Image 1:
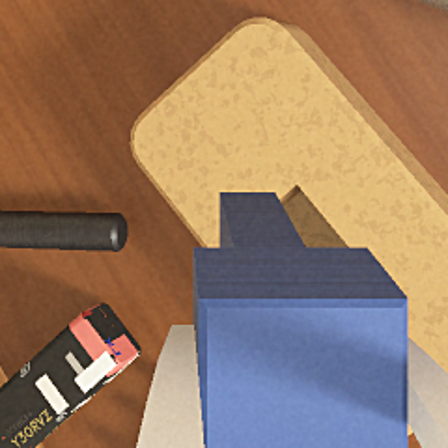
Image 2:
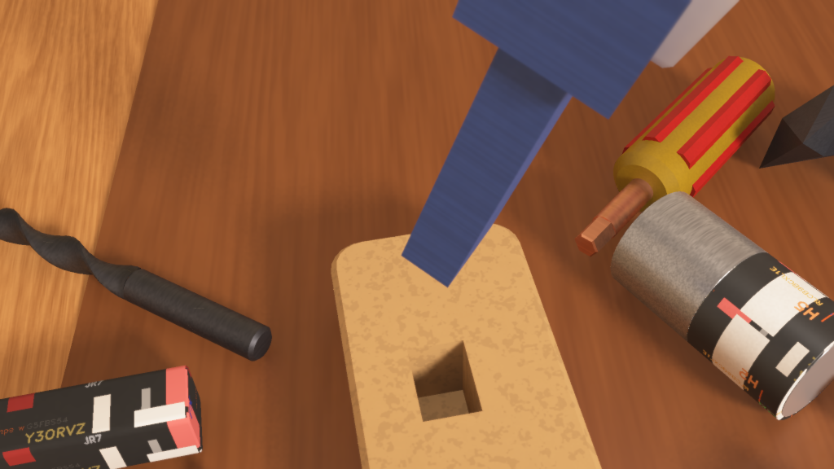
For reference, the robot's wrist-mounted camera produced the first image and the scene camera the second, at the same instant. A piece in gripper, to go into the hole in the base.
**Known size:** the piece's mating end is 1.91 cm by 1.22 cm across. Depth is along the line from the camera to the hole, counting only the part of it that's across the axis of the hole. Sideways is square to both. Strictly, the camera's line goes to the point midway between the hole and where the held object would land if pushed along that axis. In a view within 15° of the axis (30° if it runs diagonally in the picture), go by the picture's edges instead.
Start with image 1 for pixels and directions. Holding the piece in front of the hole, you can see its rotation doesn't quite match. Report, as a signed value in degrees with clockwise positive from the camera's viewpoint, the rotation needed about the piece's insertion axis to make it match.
-42 degrees

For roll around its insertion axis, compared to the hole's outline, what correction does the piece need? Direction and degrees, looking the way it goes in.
Counterclockwise 42°

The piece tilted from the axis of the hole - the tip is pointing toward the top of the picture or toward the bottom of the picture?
up

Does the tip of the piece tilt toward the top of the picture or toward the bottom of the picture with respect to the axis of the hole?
up

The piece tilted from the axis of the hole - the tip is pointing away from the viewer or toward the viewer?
away

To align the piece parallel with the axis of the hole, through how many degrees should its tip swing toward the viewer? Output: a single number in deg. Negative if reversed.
16
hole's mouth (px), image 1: (303, 236)
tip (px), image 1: (247, 236)
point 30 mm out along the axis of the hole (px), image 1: (273, 253)
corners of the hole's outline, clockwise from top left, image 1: (254, 220), (297, 184), (353, 252), (309, 289)
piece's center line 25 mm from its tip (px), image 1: (256, 262)
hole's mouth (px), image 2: (443, 379)
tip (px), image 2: (446, 241)
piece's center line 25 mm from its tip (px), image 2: (479, 181)
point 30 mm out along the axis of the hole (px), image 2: (442, 304)
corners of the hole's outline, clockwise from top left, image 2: (407, 349), (463, 340), (482, 411), (422, 421)
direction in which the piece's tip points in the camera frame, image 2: [-0.23, 0.47, 0.85]
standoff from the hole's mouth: 45 mm
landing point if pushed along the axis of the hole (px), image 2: (448, 359)
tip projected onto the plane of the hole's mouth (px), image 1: (295, 213)

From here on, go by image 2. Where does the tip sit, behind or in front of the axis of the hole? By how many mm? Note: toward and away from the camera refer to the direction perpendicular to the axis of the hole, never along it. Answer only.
behind, 6 mm

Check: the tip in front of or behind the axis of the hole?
behind

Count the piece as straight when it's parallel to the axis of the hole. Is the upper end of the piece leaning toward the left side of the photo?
No
